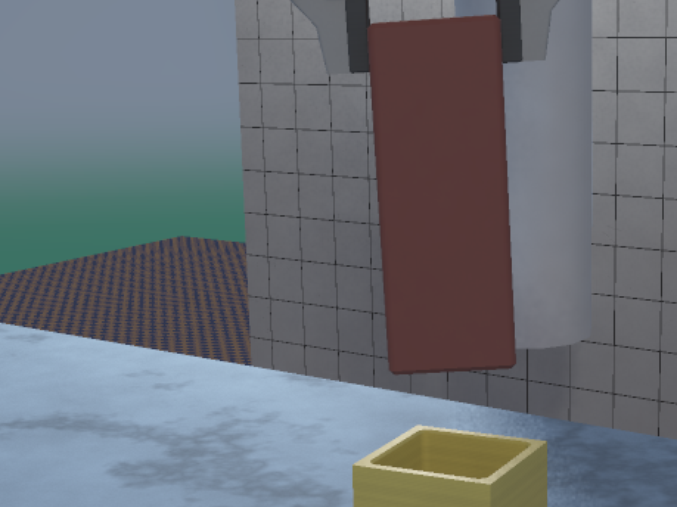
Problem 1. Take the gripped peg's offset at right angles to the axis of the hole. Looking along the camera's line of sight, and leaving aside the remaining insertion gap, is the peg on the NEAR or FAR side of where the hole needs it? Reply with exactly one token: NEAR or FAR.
NEAR
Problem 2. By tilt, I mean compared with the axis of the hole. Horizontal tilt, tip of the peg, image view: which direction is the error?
Right
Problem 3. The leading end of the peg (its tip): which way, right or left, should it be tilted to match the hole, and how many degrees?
Left, 2°
